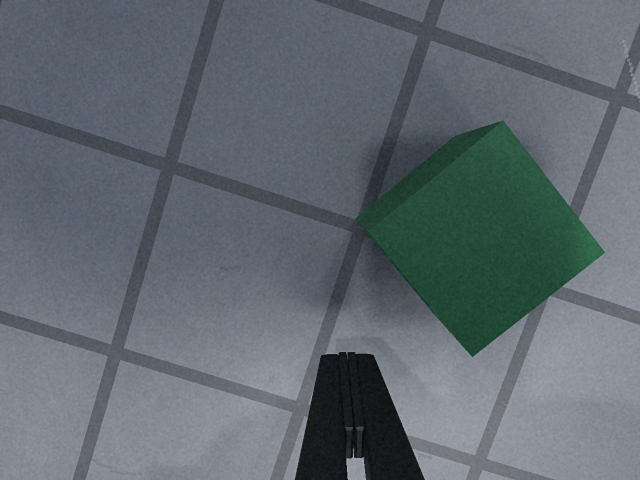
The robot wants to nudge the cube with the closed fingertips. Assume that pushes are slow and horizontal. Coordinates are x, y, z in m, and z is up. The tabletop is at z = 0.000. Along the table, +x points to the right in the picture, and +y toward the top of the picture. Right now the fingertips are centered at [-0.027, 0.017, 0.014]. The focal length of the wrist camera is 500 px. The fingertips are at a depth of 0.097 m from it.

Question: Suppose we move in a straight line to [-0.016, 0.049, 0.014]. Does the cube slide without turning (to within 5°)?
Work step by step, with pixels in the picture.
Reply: The push goes from [346, 365] to [406, 197].
In the picture, it goes mostly up.
The center of mass is at [462, 233].
The push's line passes left of the center of mass.
Pushing up, left of the center of mass, turns it clockwise.
Answer: No
